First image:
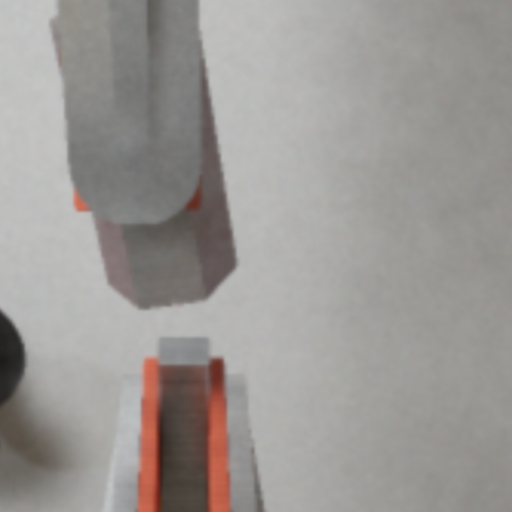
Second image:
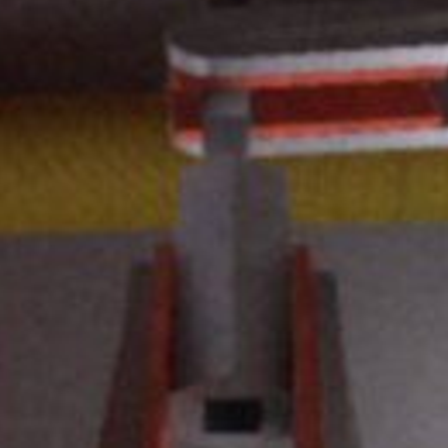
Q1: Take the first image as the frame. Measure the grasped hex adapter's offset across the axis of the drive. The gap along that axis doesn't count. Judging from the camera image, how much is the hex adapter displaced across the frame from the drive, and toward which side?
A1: 1.3 mm toward the left

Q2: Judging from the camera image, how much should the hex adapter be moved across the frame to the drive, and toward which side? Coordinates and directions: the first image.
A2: 1.3 mm toward the right

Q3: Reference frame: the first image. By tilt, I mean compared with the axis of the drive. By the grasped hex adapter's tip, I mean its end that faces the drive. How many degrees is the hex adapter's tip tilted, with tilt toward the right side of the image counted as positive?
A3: 9°

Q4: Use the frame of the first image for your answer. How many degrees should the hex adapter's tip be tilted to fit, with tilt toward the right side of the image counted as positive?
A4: -9°

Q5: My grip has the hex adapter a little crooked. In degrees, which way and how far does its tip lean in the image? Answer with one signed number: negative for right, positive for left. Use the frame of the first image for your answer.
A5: -9°

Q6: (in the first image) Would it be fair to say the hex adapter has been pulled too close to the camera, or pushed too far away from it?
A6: pulled
